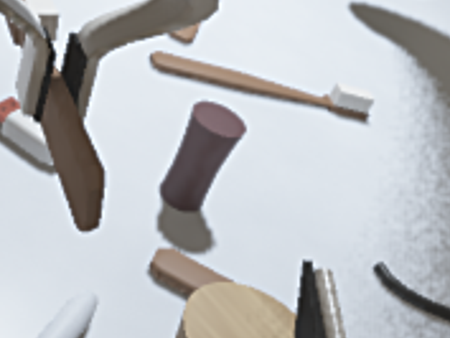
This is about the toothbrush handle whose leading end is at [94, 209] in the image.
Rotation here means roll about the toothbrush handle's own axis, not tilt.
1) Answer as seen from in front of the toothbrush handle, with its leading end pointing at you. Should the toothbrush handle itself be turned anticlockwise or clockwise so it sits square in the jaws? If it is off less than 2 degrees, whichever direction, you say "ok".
Clockwise
